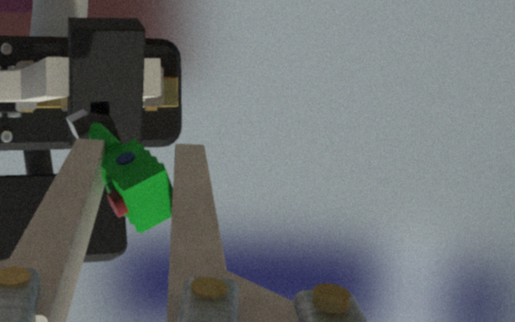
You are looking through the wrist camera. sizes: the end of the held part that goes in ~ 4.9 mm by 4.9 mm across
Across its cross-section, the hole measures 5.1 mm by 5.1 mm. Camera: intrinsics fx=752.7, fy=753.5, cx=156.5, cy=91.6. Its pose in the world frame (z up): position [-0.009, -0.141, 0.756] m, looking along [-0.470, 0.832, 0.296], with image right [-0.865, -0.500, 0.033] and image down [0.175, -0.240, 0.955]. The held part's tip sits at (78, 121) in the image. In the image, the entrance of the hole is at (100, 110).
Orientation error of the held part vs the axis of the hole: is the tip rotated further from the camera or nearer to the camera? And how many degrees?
4° nearer
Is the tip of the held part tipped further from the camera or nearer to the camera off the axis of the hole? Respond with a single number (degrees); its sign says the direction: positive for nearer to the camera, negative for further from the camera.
4
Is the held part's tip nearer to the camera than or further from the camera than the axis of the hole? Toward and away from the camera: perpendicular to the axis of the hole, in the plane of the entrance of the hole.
nearer
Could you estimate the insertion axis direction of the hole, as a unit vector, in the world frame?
[-0.36, 0.93, 0.02]
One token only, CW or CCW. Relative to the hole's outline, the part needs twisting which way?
CW
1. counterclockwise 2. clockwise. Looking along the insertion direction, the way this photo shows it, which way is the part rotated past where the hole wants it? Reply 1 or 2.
1
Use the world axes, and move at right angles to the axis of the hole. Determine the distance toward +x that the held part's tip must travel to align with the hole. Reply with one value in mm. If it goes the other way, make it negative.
-6
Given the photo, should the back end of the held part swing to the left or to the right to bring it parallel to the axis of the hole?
left
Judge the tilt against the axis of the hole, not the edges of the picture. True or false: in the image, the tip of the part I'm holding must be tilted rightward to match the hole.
True
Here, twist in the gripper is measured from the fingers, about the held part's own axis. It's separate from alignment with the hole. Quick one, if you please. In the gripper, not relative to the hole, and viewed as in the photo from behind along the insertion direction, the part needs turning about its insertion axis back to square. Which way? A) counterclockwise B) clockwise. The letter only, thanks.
B
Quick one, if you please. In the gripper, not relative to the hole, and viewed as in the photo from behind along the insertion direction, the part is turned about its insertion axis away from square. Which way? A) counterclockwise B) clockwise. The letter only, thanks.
A
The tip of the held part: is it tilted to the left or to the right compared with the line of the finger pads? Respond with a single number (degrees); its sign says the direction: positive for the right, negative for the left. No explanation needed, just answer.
-25
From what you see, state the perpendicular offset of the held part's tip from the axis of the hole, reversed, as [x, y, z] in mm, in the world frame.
[-5.8, -2.3, 2.0]
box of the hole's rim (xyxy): [90, 101, 109, 120]
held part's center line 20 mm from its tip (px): (104, 149)
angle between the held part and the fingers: 25°
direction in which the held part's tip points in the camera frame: [-0.38, -0.27, 0.88]
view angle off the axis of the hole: 18°
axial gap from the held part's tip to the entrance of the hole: 13 mm
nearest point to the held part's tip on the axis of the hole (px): (104, 126)
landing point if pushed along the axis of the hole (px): (75, 105)
